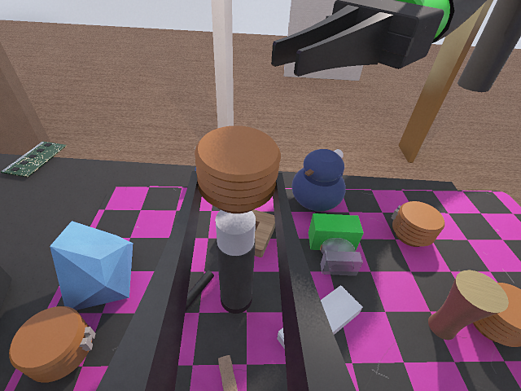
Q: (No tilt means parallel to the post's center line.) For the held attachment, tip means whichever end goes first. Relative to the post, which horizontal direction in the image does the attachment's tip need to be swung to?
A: Right
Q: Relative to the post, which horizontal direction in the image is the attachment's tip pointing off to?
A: Left
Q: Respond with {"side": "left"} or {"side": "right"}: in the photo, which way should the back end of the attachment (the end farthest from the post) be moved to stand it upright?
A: {"side": "left"}
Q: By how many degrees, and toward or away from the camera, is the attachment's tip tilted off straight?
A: 3.7 degrees, away from the camera.
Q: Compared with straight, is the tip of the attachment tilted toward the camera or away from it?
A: The tip is tilted 3.7° away from the camera.
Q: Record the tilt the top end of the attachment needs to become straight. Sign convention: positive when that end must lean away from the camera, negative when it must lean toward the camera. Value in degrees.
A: 3.7°
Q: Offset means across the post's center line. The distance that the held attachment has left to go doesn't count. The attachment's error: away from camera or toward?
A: Toward the camera.
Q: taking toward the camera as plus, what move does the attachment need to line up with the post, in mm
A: -2 mm
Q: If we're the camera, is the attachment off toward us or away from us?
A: toward us
